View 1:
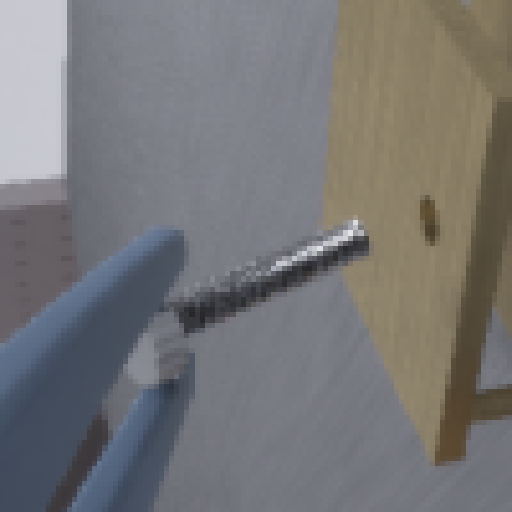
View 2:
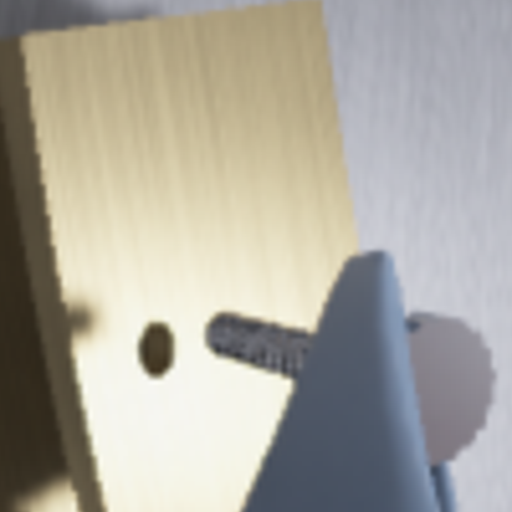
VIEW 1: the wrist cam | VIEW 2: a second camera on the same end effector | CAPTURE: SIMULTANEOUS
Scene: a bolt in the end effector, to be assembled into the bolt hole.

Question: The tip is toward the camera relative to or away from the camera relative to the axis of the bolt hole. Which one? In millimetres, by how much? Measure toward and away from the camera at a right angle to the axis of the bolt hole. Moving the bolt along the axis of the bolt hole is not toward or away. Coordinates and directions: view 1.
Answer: 2.0 mm away

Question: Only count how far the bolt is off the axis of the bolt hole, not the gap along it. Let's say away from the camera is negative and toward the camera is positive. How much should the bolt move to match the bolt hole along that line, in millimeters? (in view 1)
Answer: +2.0 mm

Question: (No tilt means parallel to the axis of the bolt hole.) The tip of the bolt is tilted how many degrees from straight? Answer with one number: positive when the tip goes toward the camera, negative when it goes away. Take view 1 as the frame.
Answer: -17°

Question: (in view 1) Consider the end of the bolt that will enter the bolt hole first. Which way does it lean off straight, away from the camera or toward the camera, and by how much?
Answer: Away from the camera, 17°

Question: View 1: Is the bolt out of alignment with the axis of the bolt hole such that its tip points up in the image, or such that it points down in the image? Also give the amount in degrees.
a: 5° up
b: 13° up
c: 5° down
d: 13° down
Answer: b

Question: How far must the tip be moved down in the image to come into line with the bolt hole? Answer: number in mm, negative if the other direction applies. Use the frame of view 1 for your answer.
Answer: -1.0
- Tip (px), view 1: [360, 238]
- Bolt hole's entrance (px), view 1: [429, 220]
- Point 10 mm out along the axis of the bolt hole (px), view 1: [364, 230]
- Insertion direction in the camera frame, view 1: [0.91, -0.11, 0.41]
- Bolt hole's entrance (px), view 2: [157, 349]
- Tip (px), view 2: [223, 333]
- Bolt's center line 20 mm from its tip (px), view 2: [323, 361]
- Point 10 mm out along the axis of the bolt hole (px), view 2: [221, 352]
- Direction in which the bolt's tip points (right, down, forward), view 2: [-0.63, 0.06, 0.77]
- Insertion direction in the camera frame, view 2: [-0.86, 0.12, 0.50]
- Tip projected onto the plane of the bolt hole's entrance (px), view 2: [158, 331]
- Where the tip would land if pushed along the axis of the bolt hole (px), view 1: [426, 228]

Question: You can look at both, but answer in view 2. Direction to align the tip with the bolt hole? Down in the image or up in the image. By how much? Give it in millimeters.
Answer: 2.2 mm down

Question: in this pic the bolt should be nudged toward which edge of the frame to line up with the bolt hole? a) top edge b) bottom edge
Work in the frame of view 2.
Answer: b
